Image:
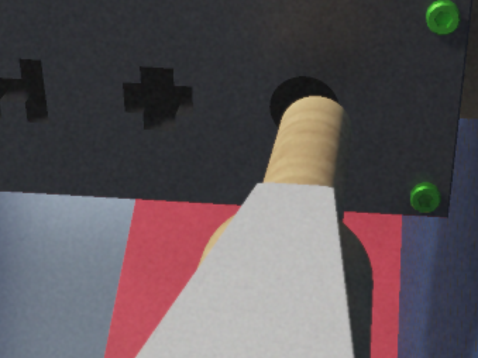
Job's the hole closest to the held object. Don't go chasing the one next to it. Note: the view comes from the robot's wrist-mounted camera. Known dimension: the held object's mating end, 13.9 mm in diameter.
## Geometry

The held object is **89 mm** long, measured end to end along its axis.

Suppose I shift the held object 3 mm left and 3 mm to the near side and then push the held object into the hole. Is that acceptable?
Not yet. That move goes the wrong way. Tilt the held object's back end 5.1° to the far side, pivoting on its leading end. Shift the held object 3 mm left and 3 mm to the far side. Then slide it straight in.
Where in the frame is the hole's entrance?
[304, 108]
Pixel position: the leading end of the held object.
[316, 130]
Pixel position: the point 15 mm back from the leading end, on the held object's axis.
[310, 160]
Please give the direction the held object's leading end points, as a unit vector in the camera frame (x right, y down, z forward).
[0.00, -0.45, 0.89]
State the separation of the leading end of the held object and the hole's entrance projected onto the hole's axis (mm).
16
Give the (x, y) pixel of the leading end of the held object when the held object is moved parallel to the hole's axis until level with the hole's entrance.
[321, 97]
